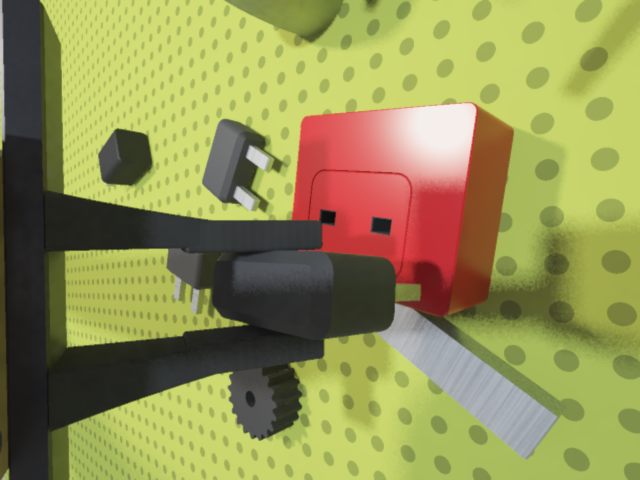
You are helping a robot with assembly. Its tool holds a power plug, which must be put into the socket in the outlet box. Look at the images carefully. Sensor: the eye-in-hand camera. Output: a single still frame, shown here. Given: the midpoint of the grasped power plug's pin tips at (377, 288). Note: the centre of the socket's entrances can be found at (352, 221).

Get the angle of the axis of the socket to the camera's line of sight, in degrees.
38.1°

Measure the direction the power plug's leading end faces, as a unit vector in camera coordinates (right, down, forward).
[0.71, 0.08, 0.70]

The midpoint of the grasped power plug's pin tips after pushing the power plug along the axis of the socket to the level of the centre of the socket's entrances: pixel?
(391, 285)

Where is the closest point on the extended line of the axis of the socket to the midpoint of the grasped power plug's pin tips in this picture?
(337, 220)

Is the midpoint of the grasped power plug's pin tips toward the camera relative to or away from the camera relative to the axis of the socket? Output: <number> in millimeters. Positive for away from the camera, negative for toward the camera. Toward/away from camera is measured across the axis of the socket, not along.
-13.1

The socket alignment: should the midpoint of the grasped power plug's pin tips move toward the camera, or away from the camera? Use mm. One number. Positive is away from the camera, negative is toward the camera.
13.1

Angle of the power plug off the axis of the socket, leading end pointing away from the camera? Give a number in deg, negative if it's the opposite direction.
-2.1

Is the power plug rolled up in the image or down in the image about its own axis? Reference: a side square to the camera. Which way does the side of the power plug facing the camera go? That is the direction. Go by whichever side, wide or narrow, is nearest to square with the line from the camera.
down

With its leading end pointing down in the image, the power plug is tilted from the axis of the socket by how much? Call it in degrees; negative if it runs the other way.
5.8

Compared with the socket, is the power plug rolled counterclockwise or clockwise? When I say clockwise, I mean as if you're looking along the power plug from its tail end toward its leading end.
counterclockwise

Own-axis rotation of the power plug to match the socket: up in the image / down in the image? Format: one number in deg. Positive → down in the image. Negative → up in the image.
9.5
